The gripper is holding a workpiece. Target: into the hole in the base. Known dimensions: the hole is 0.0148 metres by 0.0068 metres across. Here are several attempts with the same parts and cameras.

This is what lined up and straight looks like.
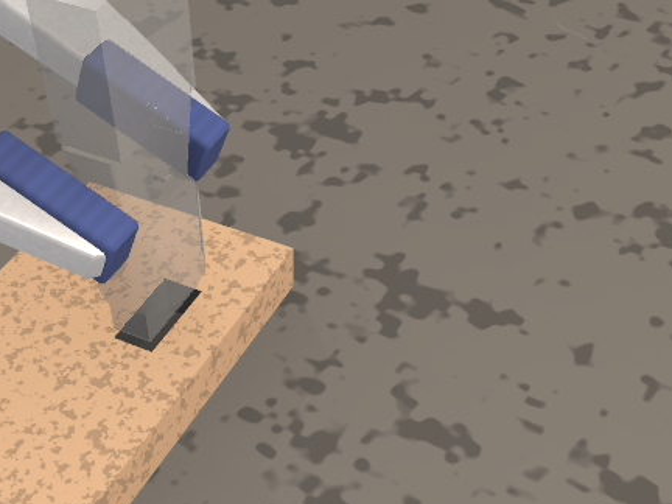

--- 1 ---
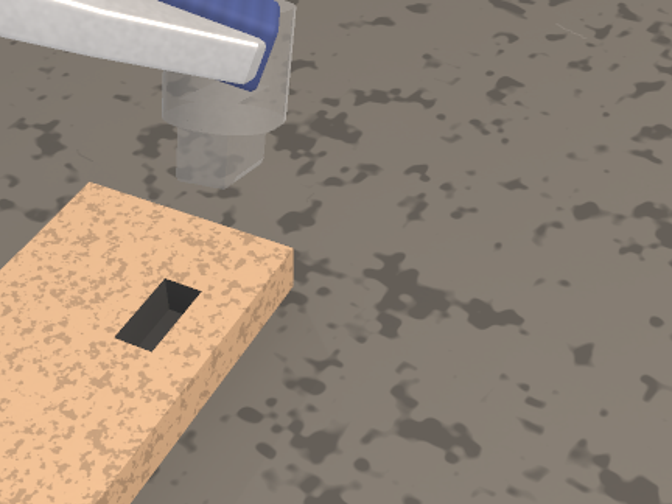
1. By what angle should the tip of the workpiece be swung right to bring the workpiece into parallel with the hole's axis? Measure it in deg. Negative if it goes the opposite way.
+8.8

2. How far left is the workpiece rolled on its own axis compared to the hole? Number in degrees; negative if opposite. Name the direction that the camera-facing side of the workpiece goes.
-8.6

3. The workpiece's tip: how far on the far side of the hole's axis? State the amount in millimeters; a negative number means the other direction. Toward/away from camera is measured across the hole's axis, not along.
-7.9
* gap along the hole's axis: 30.3 mm

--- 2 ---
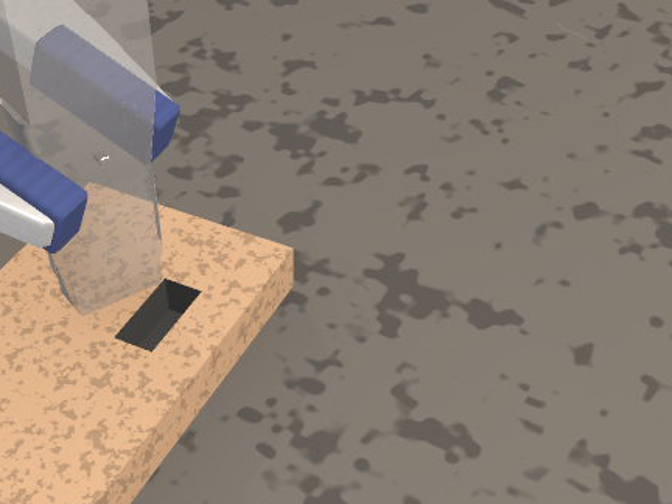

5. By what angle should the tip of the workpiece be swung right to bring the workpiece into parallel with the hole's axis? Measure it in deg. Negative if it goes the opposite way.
+0.9

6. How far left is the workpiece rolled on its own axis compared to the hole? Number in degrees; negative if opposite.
+28.3

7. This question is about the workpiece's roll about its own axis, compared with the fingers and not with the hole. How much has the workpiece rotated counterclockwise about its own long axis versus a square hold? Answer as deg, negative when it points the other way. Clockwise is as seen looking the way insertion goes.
-28.3

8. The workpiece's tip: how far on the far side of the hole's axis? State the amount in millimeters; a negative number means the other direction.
+4.6
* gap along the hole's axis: 2.3 mm

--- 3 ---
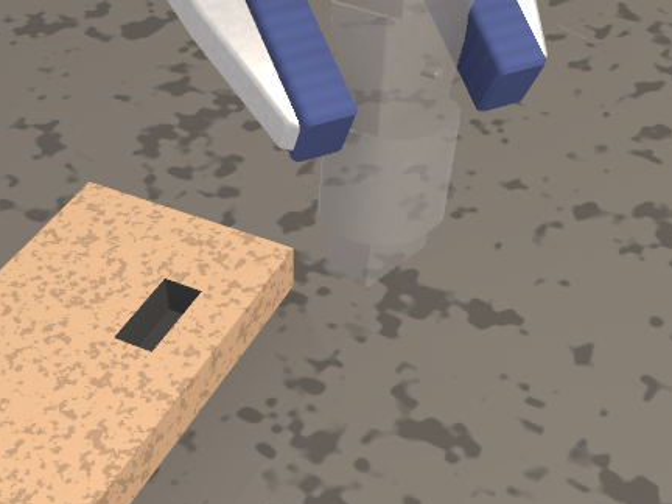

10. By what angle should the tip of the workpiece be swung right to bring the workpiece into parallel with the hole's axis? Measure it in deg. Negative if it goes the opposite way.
+4.3

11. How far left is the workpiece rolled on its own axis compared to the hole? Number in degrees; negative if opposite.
+9.8

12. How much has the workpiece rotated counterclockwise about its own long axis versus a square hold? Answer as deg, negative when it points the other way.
+28.6

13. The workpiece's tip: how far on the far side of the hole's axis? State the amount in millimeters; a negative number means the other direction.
-13.7
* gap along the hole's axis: 20.6 mm
